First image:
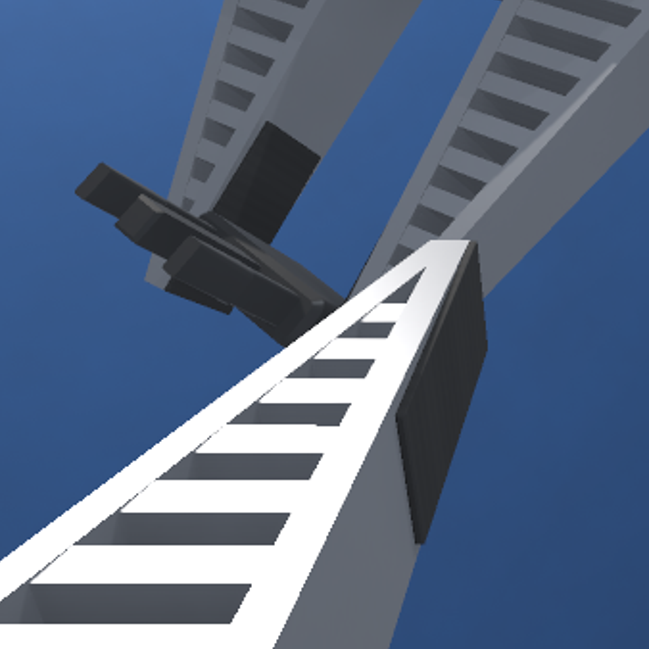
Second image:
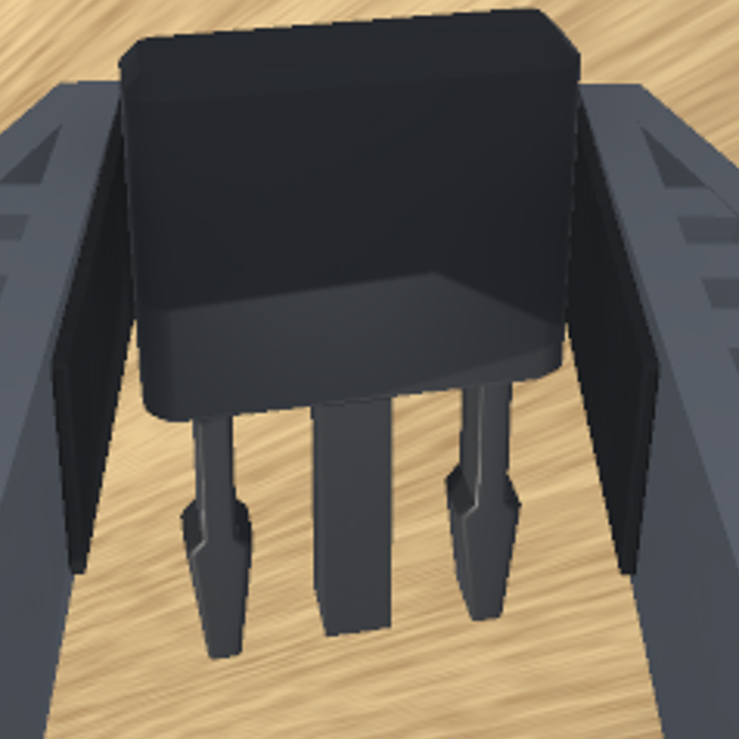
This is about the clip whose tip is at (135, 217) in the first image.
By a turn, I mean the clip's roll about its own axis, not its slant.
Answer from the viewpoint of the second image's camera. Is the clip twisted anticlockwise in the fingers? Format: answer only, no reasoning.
yes

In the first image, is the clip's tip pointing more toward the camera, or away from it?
toward

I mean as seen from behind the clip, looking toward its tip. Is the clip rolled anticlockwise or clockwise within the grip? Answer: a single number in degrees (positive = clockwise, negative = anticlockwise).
-10.4

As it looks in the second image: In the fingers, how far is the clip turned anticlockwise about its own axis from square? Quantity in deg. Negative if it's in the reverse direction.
10.4
